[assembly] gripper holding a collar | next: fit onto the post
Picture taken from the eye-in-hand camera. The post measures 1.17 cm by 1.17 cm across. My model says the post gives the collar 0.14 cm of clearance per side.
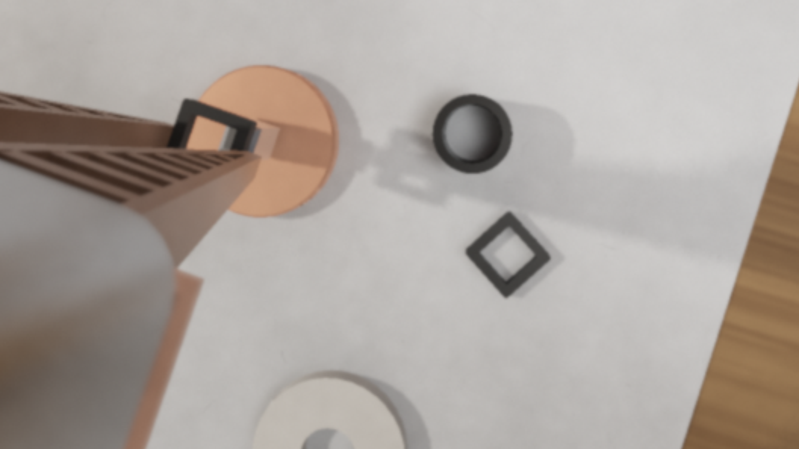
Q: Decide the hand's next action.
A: It's lined up and straight, so push it straight on.

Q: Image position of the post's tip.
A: (237, 140)

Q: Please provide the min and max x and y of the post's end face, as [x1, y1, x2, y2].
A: [222, 124, 252, 155]

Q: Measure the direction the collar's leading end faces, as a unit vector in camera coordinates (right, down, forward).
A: [0.08, 0.04, 1.00]

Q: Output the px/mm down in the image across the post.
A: 3.1

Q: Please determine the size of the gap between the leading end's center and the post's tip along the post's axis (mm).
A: 17.2 mm

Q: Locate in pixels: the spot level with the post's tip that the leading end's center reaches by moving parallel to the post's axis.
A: (234, 142)
